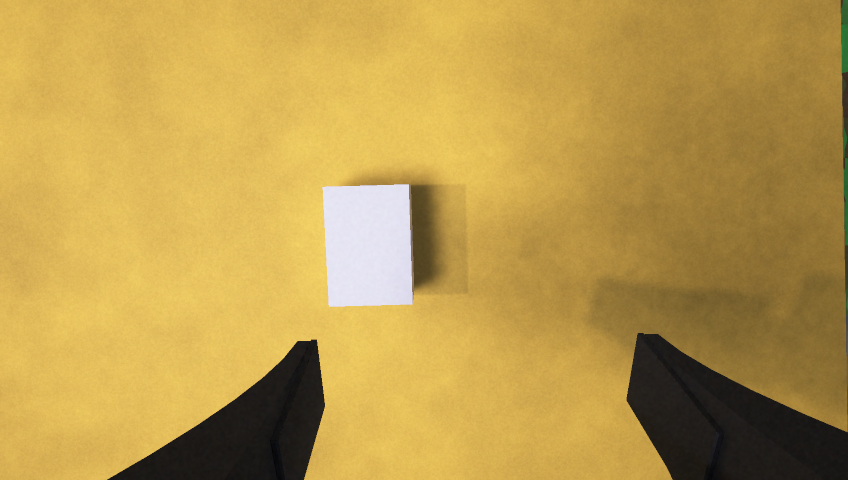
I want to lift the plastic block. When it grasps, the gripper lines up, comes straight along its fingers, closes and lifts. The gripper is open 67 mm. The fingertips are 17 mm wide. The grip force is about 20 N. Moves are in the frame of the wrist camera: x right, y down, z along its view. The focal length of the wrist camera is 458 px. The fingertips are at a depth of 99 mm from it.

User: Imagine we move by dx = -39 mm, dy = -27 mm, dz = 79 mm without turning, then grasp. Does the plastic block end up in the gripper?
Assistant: Yes.

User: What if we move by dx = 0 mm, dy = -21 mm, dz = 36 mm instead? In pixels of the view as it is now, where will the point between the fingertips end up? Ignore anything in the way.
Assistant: [462, 266]

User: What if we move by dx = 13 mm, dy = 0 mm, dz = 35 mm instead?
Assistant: [506, 337]
